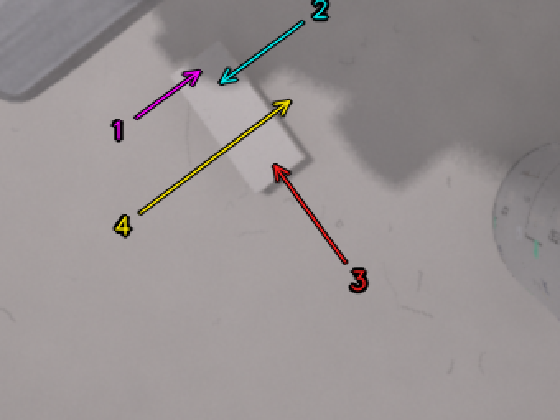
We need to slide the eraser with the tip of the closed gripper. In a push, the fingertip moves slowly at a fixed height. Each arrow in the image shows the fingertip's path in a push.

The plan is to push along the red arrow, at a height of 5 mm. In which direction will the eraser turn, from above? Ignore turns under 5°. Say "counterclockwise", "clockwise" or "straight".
straight
